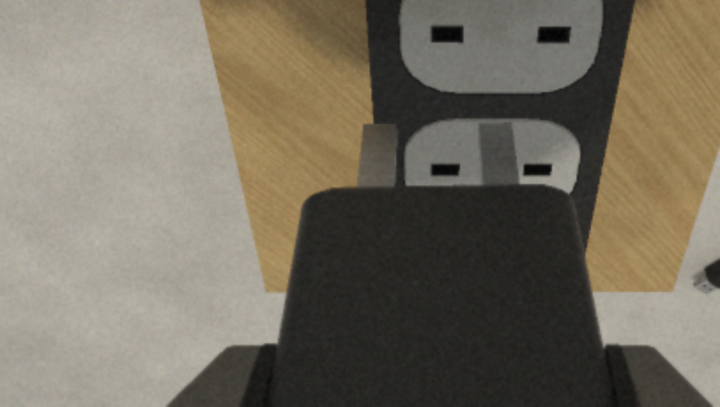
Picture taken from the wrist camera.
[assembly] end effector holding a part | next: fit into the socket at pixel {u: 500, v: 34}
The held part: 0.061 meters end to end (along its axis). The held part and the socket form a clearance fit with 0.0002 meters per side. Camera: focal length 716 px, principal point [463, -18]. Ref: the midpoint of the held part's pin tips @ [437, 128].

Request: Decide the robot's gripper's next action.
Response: Move the part 13 mm right and 9 mm to the near side. Then push it straight in.
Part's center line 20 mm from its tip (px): [438, 215]
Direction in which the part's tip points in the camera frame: [-0.04, -0.56, 0.82]
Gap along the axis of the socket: 17 mm
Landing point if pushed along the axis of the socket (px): [438, 69]
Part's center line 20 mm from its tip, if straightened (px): [436, 215]
